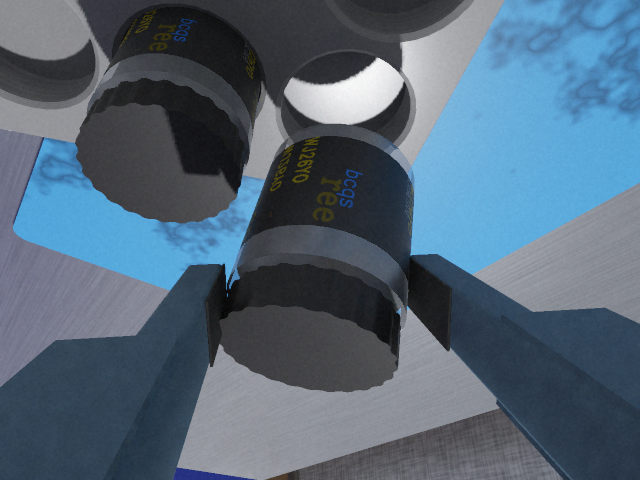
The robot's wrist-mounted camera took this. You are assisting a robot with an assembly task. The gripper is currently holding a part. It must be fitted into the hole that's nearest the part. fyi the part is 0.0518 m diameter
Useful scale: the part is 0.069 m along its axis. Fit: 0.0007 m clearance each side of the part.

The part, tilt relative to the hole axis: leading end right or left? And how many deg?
right, 10 deg

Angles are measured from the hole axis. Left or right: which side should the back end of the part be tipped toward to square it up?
Right

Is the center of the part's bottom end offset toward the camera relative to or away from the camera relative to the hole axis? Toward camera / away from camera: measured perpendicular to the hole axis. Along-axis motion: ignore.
away

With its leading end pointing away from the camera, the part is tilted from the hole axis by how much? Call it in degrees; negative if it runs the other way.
+1

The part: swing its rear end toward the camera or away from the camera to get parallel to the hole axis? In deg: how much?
away, 1 deg

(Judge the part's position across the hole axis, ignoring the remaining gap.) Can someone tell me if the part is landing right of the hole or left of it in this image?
It's landing left of it.

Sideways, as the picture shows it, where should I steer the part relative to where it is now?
Further right
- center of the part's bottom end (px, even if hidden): (342, 180)
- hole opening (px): (345, 116)
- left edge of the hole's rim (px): (281, 120)
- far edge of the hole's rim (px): (347, 165)
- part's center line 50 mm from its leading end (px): (317, 295)
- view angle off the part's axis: 43 deg
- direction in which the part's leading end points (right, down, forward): [0.18, -0.76, 0.62]
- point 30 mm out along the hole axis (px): (348, 165)
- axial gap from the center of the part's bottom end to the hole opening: 35.2 mm
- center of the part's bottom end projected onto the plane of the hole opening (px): (339, 120)
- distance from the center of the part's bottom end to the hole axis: 3.1 mm
